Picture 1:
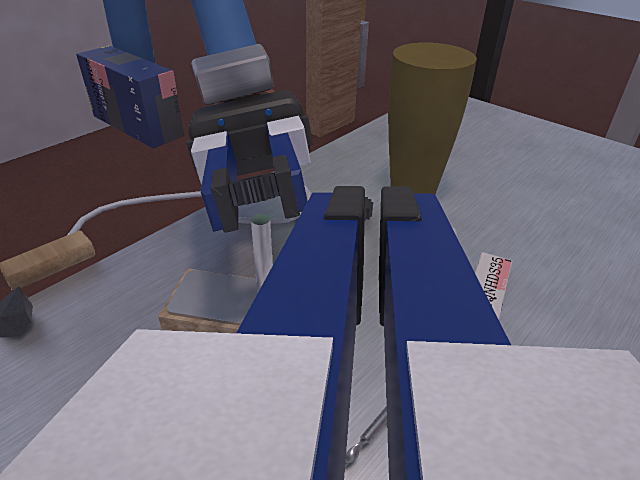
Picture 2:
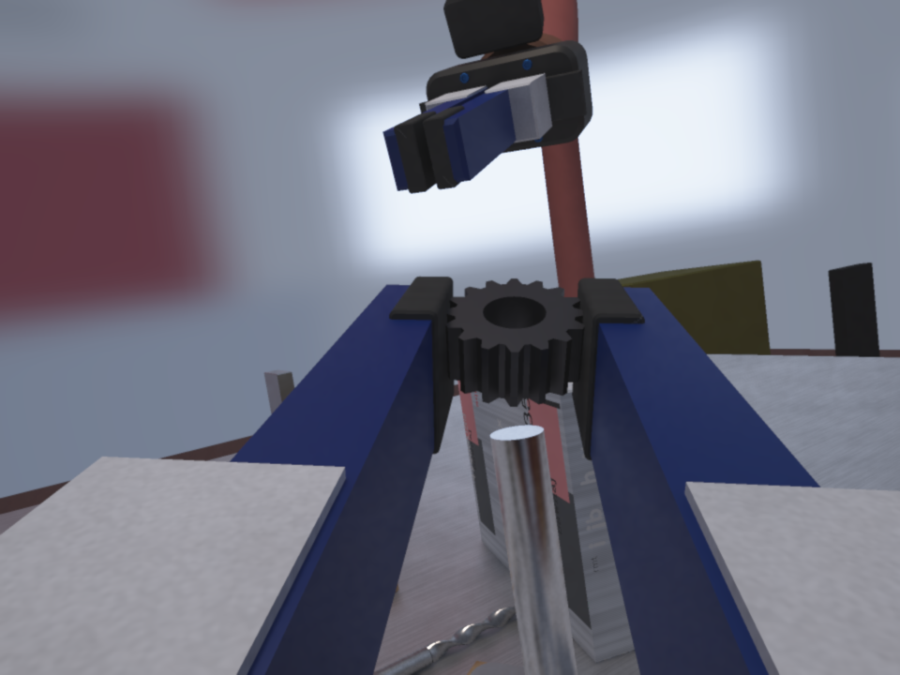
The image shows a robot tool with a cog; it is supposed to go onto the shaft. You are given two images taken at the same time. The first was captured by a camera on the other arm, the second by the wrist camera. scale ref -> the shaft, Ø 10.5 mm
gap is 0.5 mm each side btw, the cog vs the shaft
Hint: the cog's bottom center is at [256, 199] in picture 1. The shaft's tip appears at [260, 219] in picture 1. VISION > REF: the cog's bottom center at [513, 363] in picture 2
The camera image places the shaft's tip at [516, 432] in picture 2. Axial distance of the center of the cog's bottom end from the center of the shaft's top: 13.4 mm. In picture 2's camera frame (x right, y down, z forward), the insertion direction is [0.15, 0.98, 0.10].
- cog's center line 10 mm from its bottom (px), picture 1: [252, 181]
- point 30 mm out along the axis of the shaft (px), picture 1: [257, 171]
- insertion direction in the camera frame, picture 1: [-0.02, 0.78, 0.62]
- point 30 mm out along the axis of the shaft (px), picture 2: [495, 279]
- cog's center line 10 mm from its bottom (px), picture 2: [514, 320]
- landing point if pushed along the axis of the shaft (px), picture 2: [522, 430]
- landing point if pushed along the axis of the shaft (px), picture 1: [258, 220]
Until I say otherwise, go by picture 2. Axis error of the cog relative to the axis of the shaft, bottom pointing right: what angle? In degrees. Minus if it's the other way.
-7
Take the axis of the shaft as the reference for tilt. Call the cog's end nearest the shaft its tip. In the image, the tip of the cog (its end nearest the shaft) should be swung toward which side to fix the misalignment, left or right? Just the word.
right
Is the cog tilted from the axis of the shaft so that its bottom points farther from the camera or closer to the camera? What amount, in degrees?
farther, 28°
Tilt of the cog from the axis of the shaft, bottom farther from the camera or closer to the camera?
farther
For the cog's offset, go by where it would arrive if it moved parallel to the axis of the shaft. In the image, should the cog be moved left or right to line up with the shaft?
Left
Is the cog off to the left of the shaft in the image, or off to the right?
It's off to the right.
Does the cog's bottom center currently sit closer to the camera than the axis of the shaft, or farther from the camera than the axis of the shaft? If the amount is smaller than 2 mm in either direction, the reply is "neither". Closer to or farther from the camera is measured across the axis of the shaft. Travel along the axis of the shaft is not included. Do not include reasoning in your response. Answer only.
neither
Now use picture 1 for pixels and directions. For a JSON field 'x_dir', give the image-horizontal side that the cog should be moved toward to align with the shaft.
right
